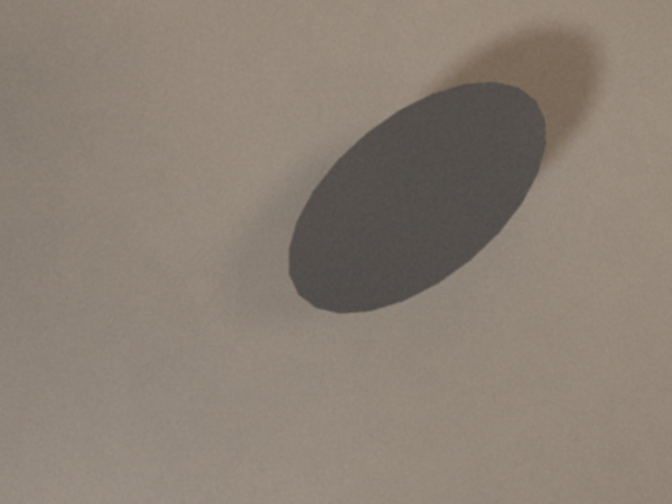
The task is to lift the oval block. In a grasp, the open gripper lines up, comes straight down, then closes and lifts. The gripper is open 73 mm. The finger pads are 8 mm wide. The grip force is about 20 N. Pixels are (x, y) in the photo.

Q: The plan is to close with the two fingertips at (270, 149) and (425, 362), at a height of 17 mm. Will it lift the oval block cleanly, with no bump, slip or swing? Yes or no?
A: Yes
